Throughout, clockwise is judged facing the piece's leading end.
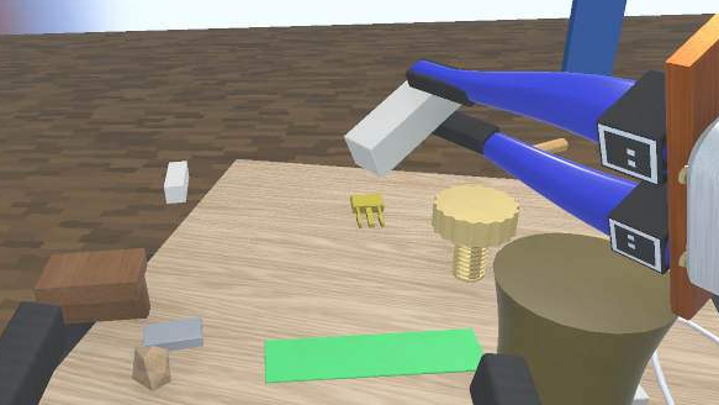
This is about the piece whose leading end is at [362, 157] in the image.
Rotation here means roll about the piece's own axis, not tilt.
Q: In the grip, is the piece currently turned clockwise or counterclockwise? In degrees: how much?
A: 3° clockwise

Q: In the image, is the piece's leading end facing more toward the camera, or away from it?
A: toward
